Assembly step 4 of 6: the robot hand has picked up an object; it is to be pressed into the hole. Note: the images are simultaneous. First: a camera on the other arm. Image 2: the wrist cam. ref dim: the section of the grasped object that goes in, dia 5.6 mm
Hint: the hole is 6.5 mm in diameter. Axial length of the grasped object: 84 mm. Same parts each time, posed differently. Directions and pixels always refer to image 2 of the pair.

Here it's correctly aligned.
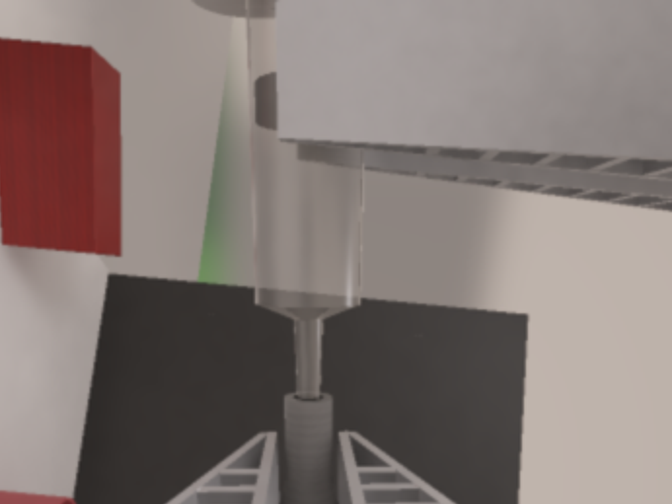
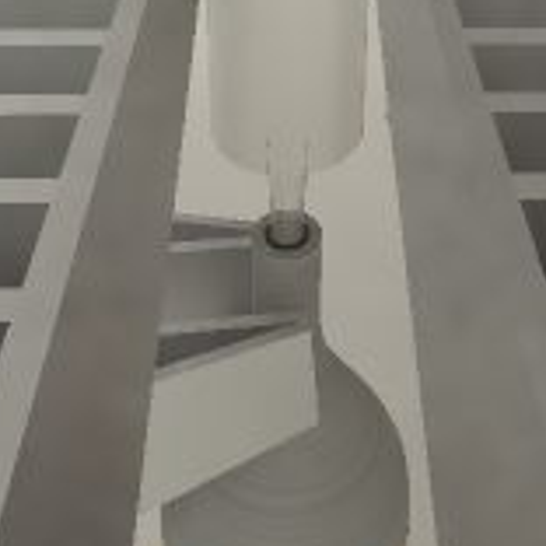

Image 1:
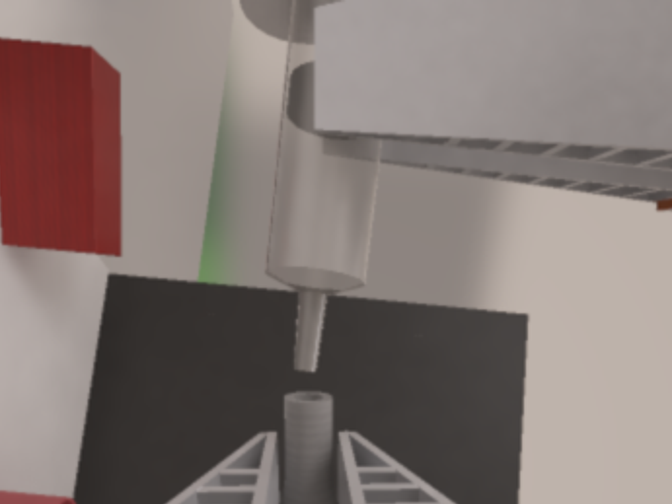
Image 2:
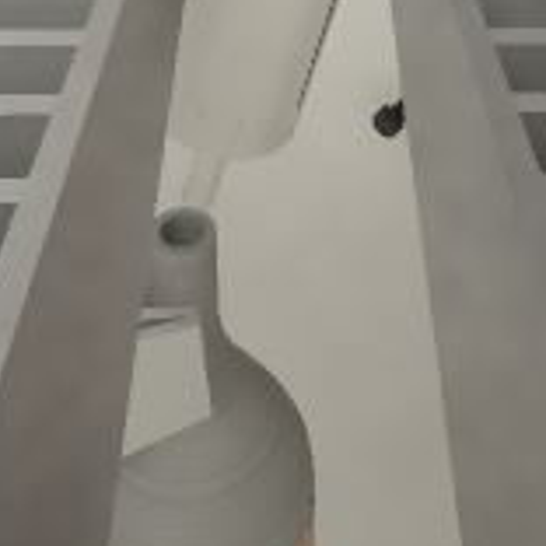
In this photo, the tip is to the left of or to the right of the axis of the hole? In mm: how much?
2 mm right
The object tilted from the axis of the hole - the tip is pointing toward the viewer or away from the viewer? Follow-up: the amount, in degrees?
7 degrees away
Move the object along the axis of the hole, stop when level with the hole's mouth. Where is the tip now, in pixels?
x=198, y=225

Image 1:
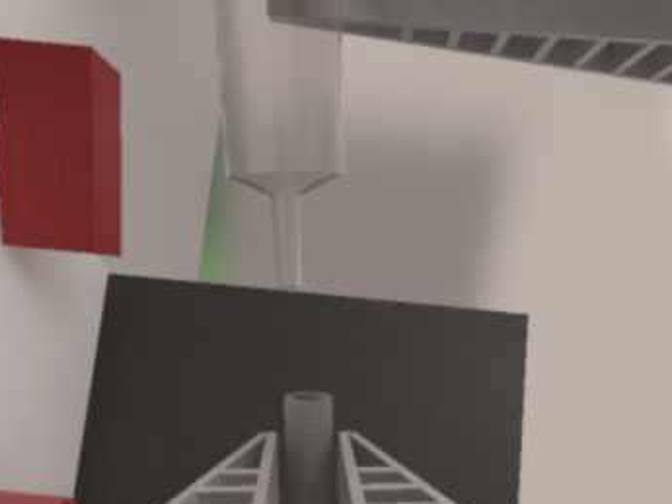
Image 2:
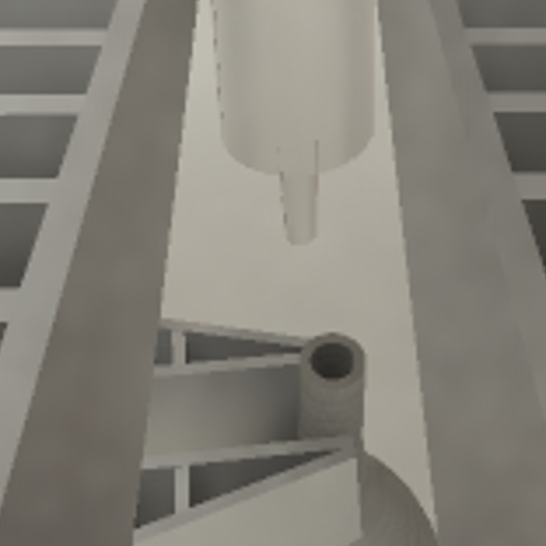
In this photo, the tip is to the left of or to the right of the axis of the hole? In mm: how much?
5 mm left
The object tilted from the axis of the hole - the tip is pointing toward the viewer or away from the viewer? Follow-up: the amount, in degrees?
2 degrees toward
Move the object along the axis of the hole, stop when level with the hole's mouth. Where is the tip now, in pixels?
x=299, y=345

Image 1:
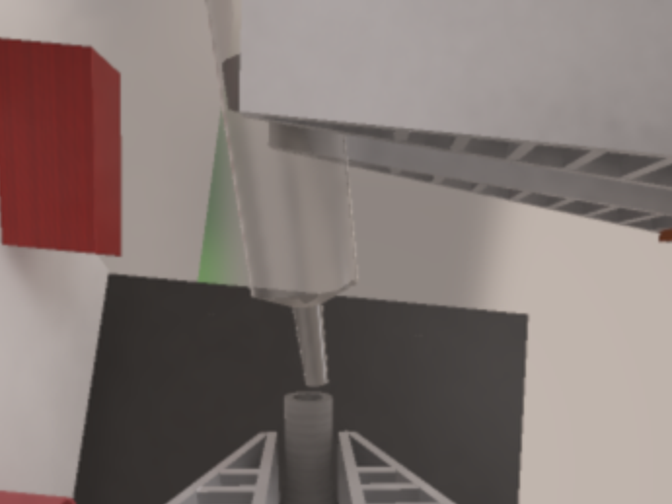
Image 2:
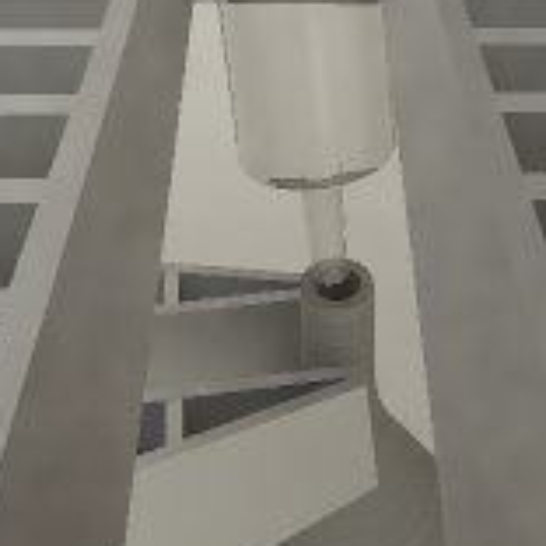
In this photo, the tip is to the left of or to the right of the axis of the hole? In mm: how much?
1 mm left
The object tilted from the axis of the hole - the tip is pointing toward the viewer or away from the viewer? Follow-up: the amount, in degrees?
7 degrees toward
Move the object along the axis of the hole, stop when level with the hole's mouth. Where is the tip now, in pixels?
x=331, y=293

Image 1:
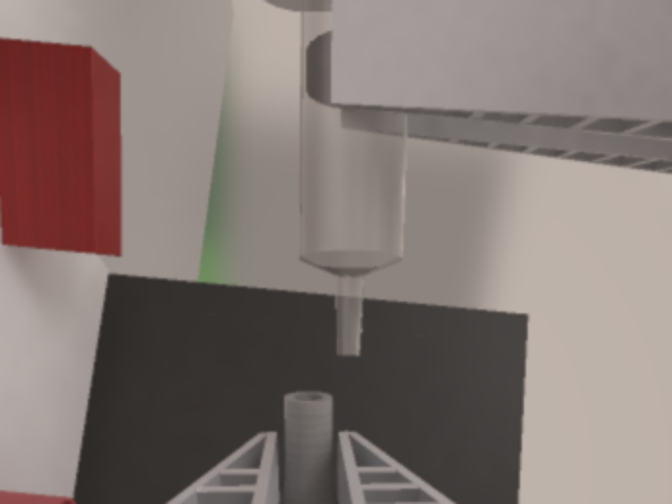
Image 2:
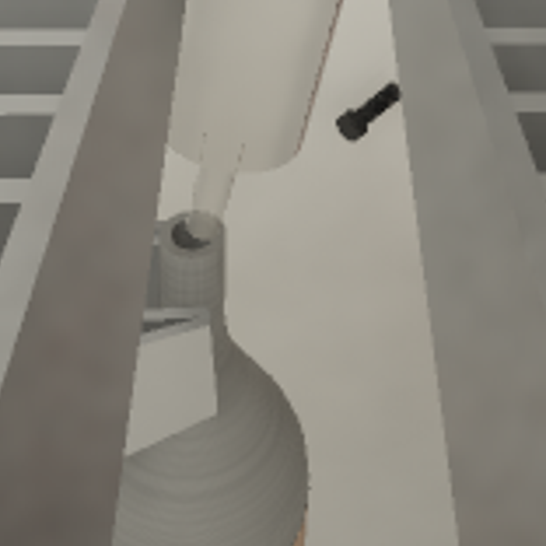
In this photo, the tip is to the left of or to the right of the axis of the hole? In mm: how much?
1 mm right
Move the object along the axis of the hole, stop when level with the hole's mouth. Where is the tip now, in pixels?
x=202, y=274
